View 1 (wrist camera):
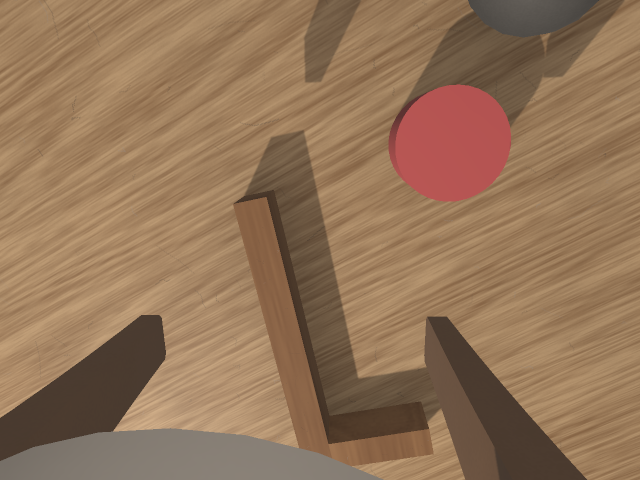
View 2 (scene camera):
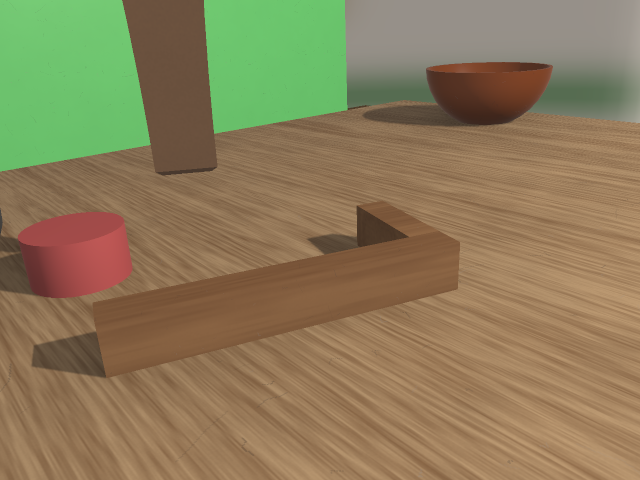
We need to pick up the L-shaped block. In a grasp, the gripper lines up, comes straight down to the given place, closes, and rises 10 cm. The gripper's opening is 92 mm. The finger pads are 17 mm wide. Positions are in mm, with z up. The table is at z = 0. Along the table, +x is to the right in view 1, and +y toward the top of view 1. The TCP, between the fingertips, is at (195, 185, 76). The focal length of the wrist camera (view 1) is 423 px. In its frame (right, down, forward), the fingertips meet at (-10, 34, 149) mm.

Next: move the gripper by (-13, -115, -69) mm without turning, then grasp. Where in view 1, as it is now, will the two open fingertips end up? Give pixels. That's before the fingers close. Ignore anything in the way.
(207, 456) and (365, 460)

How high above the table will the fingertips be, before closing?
6 mm

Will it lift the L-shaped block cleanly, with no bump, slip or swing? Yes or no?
No
